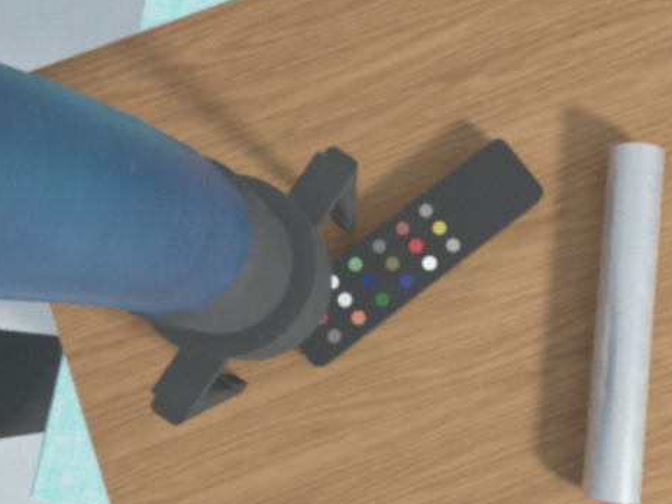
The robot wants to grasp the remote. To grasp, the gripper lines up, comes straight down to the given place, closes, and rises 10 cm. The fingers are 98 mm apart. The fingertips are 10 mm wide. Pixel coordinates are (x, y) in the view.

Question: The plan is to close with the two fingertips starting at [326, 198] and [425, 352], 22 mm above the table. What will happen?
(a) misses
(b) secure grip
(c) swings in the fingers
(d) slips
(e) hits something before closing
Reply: a
